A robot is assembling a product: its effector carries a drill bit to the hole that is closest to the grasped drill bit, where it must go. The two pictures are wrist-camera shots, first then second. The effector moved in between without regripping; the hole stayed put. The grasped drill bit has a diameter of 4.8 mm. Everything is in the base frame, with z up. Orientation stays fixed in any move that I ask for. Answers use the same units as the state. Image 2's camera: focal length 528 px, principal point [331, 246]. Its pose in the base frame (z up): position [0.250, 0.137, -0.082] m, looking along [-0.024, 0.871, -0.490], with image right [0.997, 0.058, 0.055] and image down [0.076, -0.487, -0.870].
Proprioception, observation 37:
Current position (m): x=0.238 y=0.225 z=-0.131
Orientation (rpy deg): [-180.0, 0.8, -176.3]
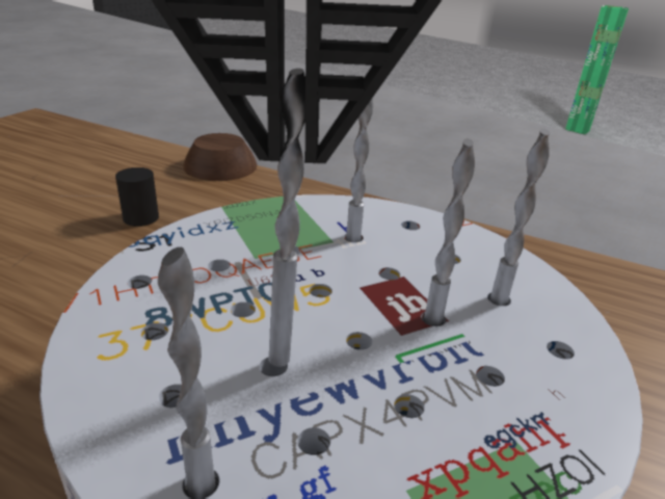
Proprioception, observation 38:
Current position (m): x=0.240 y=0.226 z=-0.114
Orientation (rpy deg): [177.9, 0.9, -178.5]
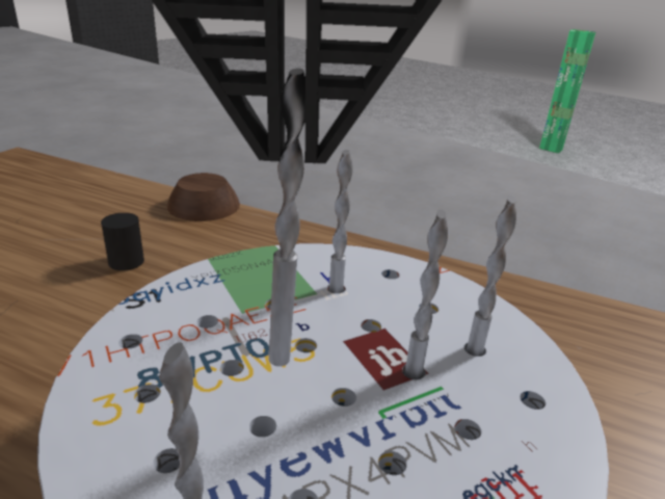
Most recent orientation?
[177.9, 0.9, -178.5]
